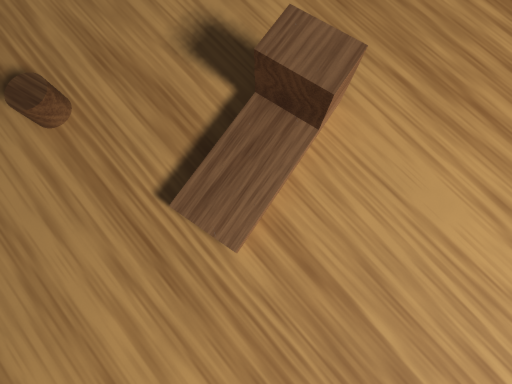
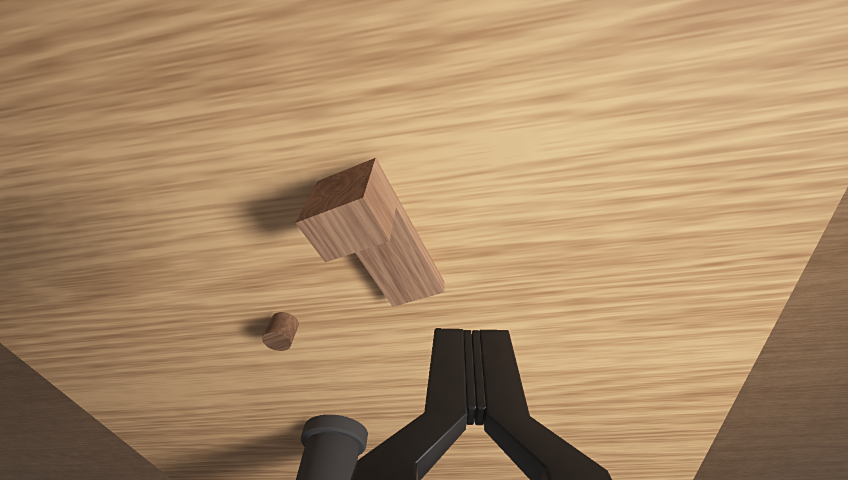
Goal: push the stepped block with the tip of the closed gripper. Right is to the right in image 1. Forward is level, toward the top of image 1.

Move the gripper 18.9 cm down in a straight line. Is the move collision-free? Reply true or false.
true
